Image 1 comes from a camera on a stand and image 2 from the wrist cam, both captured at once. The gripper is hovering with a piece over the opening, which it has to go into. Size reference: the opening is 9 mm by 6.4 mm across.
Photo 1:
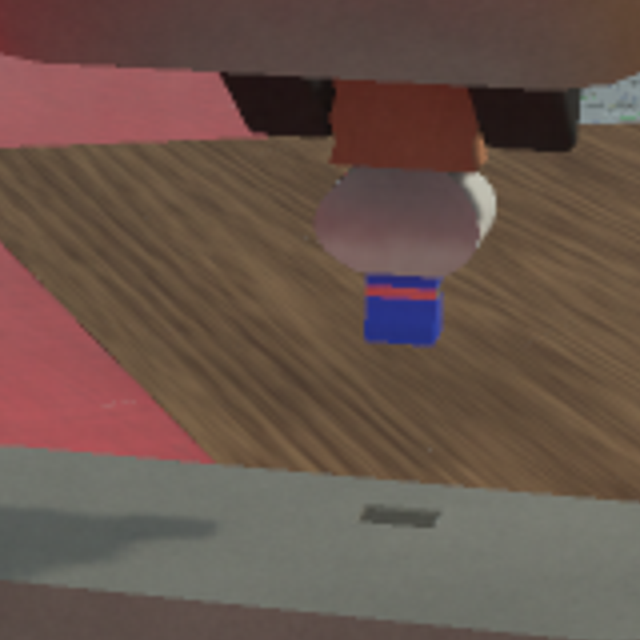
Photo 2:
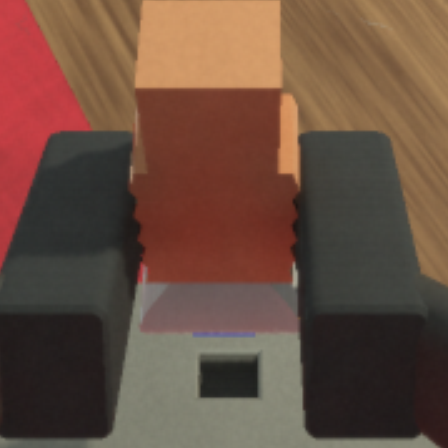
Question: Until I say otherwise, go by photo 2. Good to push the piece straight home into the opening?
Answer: Yes. It's lined up and straight, so guide it straight in.
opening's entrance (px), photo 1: [397, 515]
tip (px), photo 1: [403, 338]
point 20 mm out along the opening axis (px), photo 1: [402, 356]
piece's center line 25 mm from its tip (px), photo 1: [409, 133]
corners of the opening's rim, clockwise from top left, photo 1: [365, 504], [438, 511], [430, 527], [356, 520]
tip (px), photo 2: [224, 314]
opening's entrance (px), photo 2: [228, 374]
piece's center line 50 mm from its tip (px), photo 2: [213, 117]
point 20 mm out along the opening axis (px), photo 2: [225, 321]
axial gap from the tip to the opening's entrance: 22.2 mm
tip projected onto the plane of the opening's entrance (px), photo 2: [228, 374]
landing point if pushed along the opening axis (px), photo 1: [397, 515]

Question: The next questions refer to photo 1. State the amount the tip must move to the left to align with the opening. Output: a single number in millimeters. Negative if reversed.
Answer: 0.0

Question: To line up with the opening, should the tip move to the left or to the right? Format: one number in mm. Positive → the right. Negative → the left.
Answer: 0.0
